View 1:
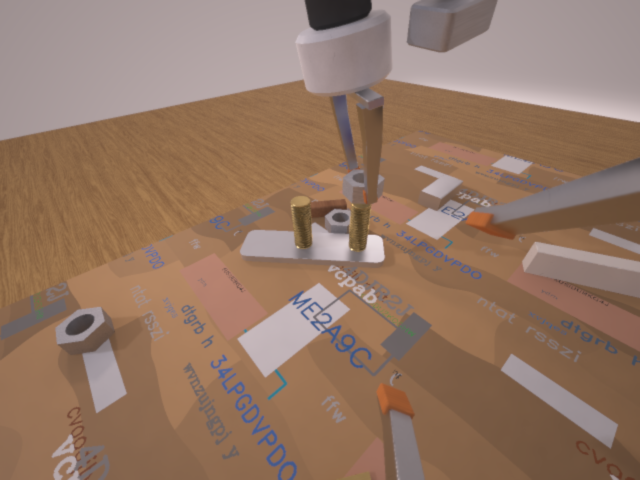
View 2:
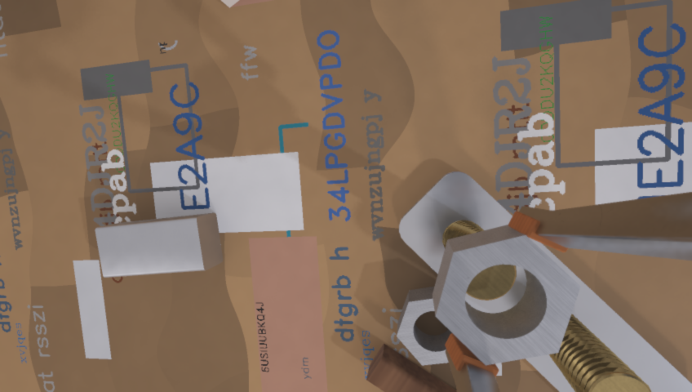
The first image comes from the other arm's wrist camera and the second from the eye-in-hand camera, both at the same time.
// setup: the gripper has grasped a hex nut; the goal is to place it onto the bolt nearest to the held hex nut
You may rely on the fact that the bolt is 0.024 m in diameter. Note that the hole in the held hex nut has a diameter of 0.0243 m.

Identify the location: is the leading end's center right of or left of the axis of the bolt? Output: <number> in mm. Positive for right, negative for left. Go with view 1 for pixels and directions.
0.0
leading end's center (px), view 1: (362, 194)
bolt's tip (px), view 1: (361, 202)
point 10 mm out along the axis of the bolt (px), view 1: (362, 195)
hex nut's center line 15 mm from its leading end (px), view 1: (363, 182)
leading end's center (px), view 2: (491, 281)
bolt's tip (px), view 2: (485, 273)
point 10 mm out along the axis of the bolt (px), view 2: (491, 280)
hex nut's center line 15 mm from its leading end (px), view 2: (501, 295)
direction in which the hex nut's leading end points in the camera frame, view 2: [0.18, -0.10, 0.98]
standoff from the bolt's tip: 10.8 mm
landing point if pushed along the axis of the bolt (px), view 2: (485, 273)
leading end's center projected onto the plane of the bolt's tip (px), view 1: (361, 202)

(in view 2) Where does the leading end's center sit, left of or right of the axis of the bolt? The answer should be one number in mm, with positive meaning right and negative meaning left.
0.0
